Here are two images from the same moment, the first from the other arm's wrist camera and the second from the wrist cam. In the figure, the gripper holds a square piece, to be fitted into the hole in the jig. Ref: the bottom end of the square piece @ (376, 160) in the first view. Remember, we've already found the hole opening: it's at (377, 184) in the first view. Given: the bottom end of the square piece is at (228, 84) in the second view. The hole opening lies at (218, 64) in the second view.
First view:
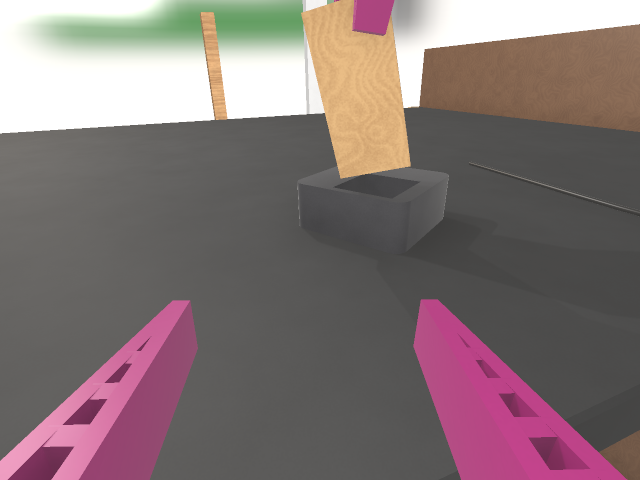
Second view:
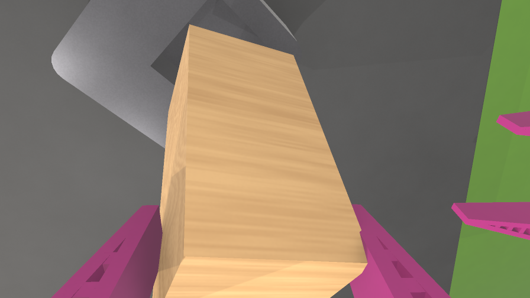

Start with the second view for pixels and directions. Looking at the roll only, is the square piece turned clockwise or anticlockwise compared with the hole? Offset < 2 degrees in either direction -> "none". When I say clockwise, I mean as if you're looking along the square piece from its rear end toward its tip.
Anticlockwise
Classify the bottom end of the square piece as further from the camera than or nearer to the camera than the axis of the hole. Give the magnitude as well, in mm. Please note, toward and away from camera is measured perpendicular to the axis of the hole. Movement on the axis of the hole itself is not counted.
Further, 2.5 mm
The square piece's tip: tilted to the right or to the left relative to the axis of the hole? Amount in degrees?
Left, 3.7 degrees
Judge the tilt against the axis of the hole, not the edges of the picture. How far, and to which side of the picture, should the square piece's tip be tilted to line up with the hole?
3.7° to the right
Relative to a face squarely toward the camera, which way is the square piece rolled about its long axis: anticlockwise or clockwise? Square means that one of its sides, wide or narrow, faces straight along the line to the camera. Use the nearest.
Clockwise
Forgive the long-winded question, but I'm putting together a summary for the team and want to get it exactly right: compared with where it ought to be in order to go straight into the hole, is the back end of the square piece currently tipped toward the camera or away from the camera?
Away
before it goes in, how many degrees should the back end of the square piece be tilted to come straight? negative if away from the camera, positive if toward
+13.5°
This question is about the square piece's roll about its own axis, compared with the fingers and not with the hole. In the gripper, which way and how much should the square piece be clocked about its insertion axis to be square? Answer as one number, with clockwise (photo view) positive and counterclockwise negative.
-20.3°
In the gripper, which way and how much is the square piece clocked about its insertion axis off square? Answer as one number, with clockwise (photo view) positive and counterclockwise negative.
20.3°
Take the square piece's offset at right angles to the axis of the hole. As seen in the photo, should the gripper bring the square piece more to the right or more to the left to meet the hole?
It should bring it more to the left.
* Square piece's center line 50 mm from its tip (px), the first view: (361, 77)
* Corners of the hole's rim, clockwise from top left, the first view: (332, 187), (365, 173), (420, 181), (392, 198)
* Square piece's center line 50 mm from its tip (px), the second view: (239, 178)
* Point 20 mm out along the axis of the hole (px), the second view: (218, 80)
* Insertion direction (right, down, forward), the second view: [-0.10, -0.54, 0.84]
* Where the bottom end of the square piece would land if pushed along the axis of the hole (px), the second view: (227, 70)
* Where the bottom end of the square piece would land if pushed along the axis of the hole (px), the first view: (374, 186)
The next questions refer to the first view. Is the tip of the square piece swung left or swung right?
It's swung right.
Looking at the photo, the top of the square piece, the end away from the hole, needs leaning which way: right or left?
right
